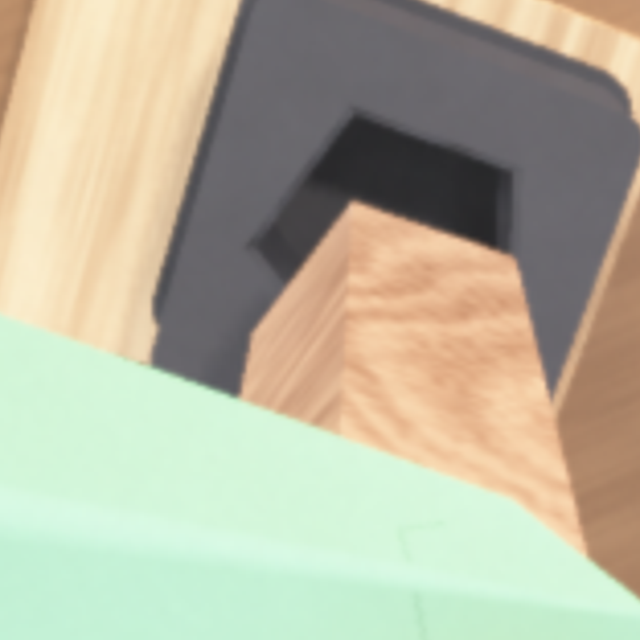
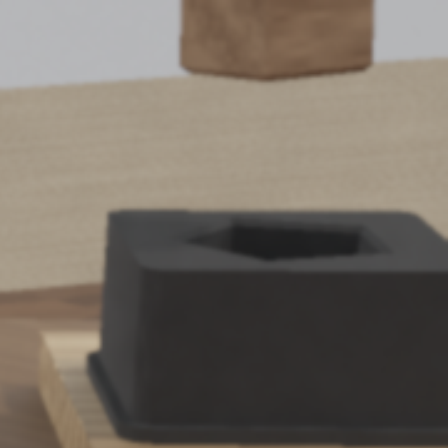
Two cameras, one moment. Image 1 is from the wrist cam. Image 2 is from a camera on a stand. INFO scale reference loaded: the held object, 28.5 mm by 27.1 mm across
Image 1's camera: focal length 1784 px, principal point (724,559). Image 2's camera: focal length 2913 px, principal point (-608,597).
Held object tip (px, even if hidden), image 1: (398,332)
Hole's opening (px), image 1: (398,251)
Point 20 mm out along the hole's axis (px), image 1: (404,293)
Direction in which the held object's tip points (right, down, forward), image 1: [-0.17, -0.43, 0.89]
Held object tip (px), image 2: (279,68)
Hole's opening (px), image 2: (284,238)
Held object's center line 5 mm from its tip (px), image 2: (280,35)
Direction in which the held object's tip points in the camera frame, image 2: [0.07, 0.95, 0.31]
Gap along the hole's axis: 26.5 mm
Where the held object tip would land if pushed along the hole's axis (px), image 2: (266,238)
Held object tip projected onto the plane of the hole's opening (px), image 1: (391,273)
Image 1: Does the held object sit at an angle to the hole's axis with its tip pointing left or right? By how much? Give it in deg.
Right, 1.3 deg
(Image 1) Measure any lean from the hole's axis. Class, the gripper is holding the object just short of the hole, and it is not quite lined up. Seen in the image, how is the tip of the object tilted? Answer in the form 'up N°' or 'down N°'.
up 2.8°
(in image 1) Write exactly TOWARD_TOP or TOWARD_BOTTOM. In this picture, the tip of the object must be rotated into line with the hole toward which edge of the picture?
TOWARD_BOTTOM
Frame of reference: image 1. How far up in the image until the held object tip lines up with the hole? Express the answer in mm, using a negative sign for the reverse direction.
2.6
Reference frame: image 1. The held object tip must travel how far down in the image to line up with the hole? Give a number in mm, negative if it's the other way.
-2.6
